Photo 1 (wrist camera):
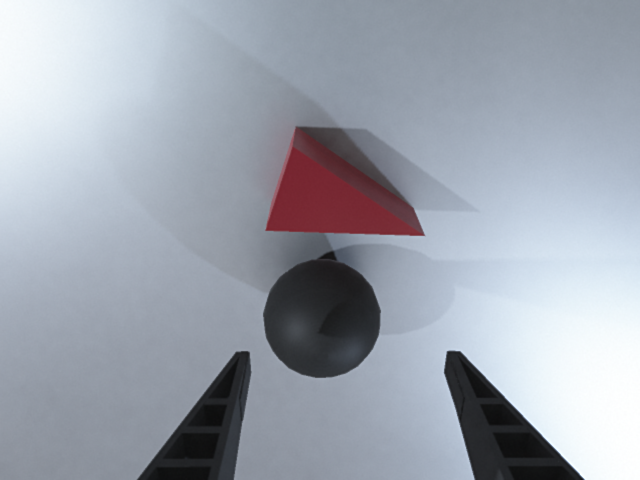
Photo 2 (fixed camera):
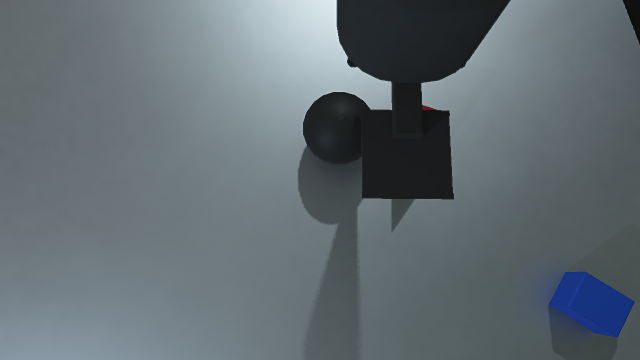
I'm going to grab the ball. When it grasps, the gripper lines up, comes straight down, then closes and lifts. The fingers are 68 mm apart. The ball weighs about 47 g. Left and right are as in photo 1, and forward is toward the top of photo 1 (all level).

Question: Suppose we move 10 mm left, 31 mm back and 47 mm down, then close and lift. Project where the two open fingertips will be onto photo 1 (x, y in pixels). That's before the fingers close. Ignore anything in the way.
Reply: (244, 346) and (392, 346)

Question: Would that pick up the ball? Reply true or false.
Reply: true
